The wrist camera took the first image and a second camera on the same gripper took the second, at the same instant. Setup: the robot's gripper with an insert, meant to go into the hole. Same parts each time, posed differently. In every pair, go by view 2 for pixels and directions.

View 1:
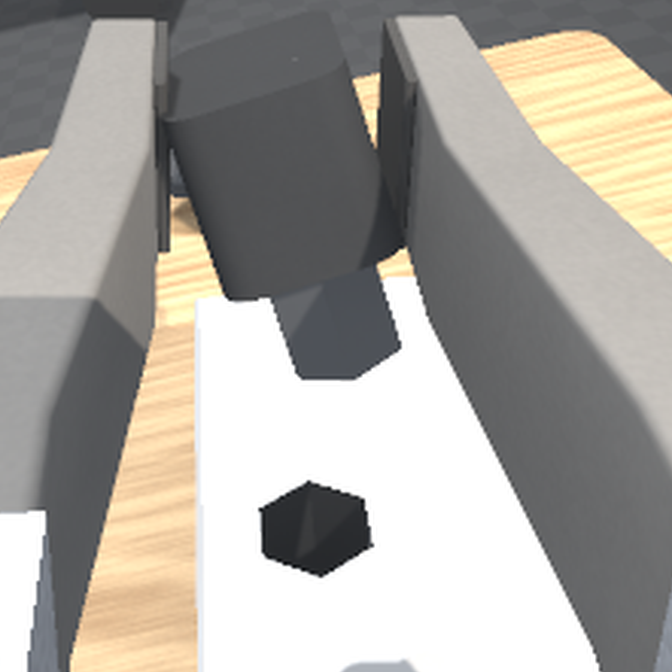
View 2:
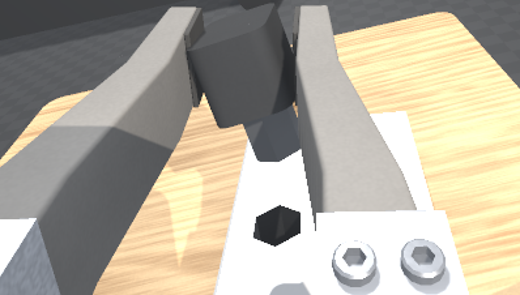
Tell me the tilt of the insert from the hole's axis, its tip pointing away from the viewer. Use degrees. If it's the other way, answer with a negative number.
-10.0

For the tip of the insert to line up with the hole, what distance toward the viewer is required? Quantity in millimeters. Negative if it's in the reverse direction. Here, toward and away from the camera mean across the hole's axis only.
-5

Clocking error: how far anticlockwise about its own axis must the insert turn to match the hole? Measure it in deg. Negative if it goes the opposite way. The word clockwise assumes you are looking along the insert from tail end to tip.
0.0

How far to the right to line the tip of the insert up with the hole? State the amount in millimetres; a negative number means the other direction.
-5

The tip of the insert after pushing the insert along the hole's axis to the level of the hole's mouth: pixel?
[295, 233]

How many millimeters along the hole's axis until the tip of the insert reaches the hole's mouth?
30 mm

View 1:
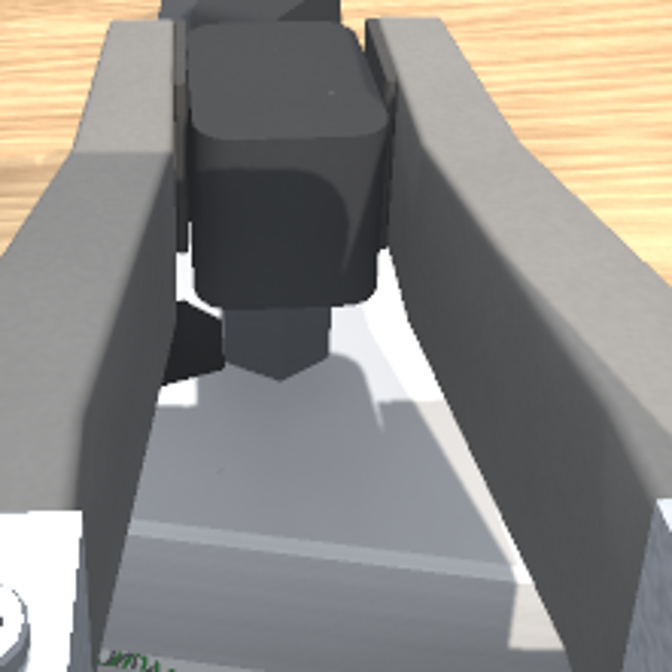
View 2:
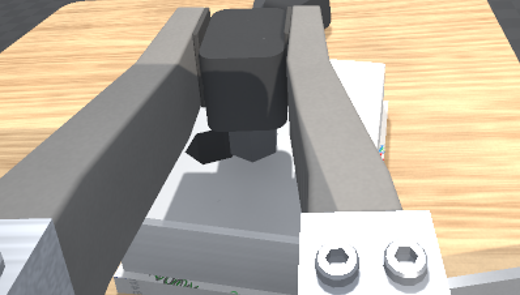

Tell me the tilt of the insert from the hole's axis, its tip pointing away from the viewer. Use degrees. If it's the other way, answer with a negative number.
0.0

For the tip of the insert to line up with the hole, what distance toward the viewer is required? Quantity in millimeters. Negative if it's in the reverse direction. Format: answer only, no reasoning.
-5

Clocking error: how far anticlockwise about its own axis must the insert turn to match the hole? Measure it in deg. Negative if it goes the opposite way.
-11.7

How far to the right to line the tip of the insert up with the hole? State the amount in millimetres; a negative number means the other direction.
-11

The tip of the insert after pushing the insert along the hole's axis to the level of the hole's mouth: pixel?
[255, 151]

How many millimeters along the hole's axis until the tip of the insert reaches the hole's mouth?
2 mm

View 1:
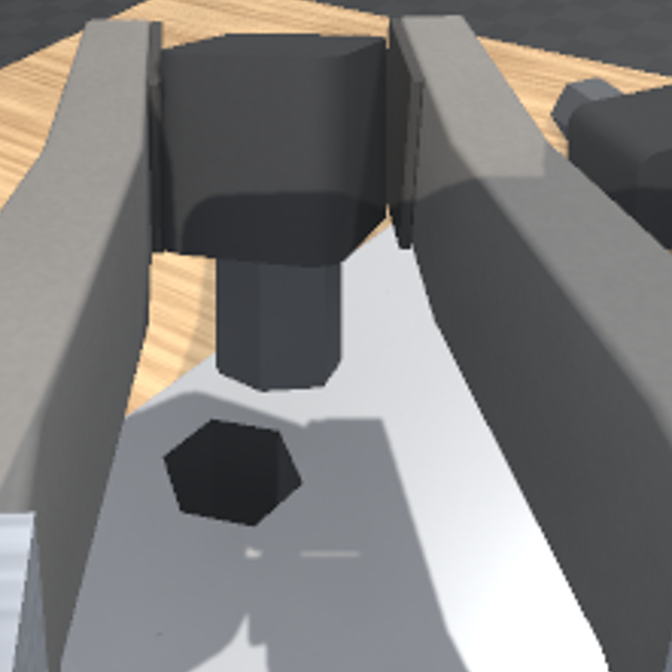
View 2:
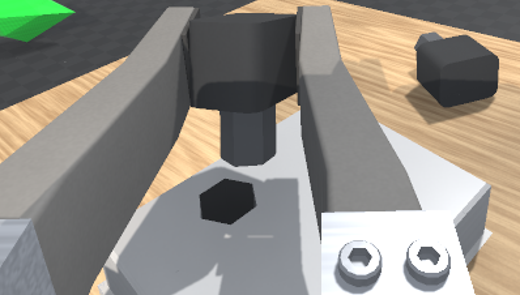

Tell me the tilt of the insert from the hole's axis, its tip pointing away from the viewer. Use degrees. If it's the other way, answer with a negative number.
-20.7

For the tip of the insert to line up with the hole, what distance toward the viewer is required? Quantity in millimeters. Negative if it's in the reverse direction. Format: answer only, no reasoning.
3

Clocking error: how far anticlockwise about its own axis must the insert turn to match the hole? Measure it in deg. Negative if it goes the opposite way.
-23.2

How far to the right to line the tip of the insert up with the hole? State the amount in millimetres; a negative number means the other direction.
-6

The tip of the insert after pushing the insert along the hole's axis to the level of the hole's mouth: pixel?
[251, 186]

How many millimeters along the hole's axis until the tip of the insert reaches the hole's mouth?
10 mm

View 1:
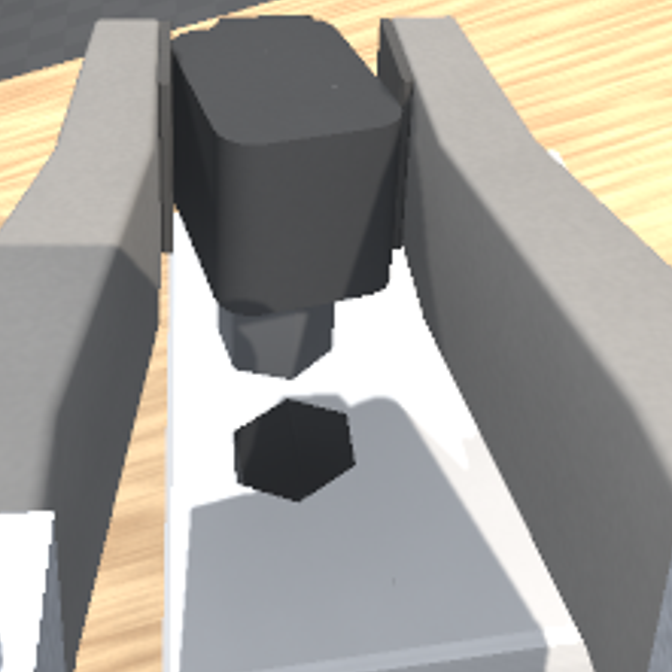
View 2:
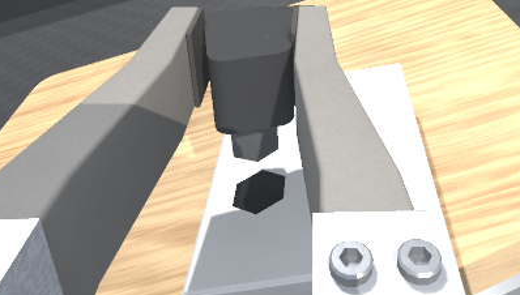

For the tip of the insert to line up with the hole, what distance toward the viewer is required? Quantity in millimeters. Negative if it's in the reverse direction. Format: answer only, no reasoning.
8

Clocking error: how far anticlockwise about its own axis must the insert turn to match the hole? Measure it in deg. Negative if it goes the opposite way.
-13.6

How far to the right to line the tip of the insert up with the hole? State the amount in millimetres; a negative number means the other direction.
-2

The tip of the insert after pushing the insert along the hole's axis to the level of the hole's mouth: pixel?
[261, 168]

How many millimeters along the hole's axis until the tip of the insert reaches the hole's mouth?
9 mm
